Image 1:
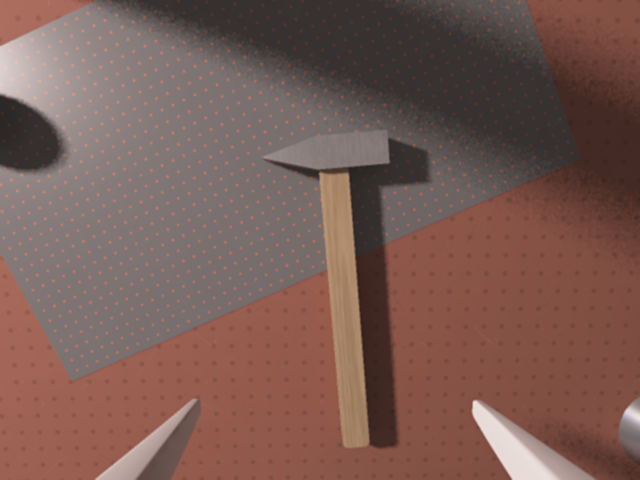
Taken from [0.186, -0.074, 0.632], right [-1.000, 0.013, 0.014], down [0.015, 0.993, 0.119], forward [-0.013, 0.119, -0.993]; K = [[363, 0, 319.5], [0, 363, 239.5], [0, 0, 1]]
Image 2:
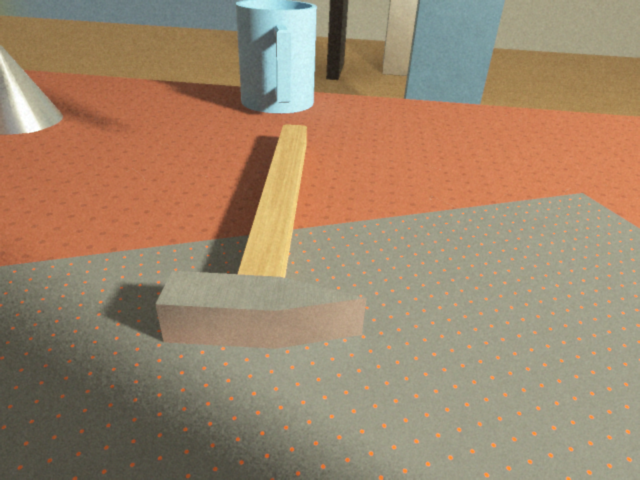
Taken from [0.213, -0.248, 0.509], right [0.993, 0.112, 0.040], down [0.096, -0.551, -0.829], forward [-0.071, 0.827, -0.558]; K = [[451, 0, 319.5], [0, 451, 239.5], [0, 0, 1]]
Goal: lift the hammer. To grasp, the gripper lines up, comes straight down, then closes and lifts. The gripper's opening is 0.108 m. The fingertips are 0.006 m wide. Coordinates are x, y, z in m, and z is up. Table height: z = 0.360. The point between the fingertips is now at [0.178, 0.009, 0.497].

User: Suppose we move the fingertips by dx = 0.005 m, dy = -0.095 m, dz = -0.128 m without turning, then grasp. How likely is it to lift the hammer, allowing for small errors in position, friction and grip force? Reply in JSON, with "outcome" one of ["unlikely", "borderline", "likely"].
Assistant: {"outcome": "likely"}
